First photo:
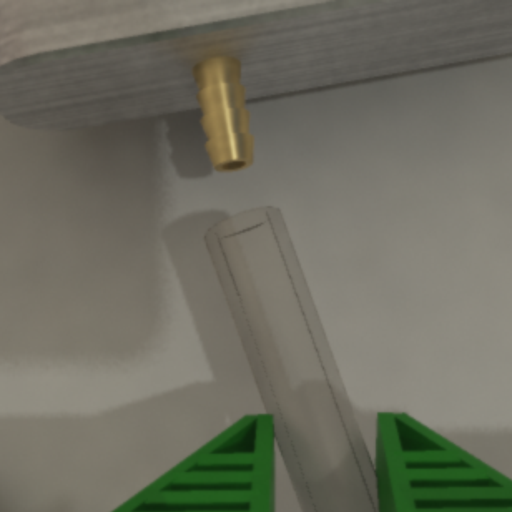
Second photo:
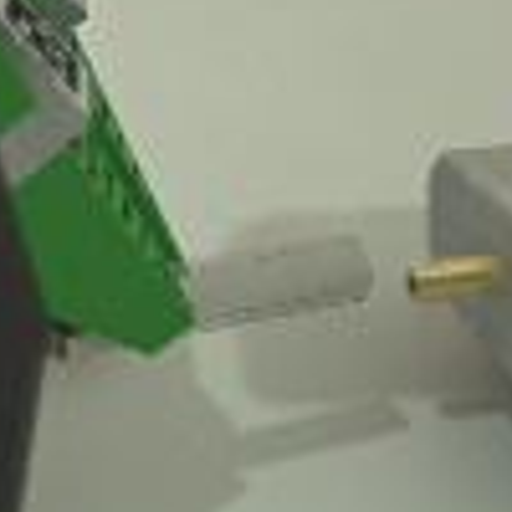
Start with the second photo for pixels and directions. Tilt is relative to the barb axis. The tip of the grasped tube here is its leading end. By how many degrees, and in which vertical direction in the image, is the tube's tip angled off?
4° up

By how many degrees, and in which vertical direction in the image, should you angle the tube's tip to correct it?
4° down

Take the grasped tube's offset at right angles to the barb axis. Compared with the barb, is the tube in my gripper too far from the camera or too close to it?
It's too close to the camera.

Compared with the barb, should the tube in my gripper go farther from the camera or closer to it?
It should go farther from the camera.

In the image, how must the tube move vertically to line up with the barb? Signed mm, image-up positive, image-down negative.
-3.5 mm

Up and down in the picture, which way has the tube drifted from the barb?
Up

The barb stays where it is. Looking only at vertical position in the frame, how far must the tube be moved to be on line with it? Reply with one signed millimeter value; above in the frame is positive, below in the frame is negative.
-3.5 mm

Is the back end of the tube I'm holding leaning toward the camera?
Yes.
